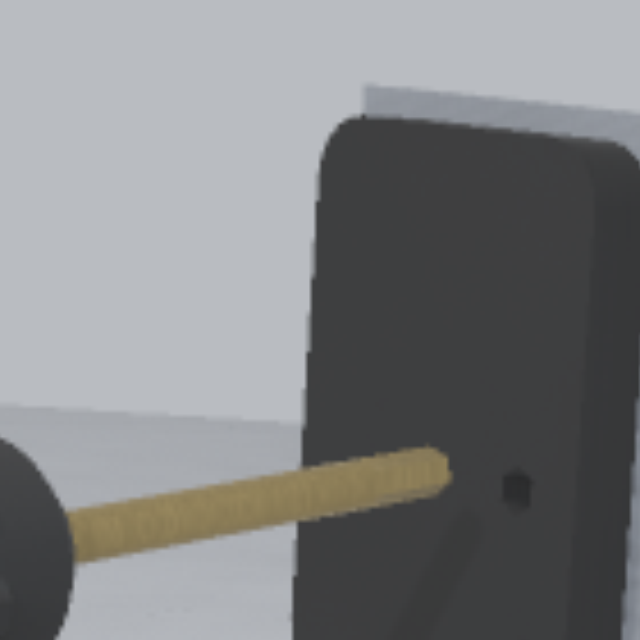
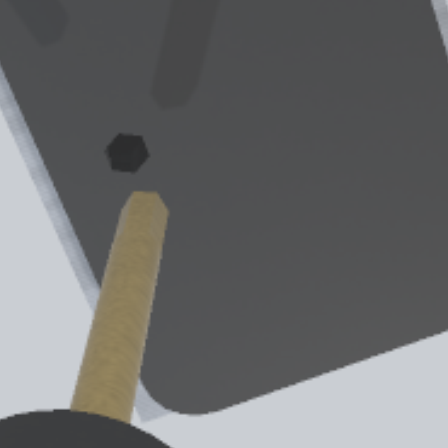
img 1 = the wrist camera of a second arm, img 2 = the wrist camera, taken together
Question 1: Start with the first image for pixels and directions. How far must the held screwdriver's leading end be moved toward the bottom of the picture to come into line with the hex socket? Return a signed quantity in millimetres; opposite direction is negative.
2.3

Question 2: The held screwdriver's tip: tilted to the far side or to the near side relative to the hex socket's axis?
Far side

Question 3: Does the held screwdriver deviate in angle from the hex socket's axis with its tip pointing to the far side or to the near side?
Far side

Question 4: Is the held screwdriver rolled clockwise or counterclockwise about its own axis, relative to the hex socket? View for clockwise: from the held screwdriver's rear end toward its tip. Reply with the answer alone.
Counterclockwise

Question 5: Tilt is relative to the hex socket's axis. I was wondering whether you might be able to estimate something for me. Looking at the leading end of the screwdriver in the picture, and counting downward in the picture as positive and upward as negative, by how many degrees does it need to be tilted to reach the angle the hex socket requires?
+6°

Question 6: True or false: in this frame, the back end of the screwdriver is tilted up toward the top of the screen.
False
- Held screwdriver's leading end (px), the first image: (434, 470)
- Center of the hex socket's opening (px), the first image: (516, 491)
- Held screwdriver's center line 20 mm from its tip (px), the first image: (280, 499)
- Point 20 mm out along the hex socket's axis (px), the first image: (345, 498)
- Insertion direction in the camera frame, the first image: [0.63, -0.02, 0.77]
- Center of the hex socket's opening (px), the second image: (126, 153)
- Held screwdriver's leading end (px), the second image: (145, 209)
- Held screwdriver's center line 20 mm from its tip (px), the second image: (124, 303)
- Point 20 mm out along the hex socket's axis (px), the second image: (145, 235)
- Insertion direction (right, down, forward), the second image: [0.00, -0.41, 0.91]
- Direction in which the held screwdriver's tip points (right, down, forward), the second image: [0.19, -0.40, 0.90]
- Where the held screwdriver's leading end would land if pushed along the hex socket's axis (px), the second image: (136, 170)
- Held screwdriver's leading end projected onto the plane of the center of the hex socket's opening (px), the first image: (517, 467)
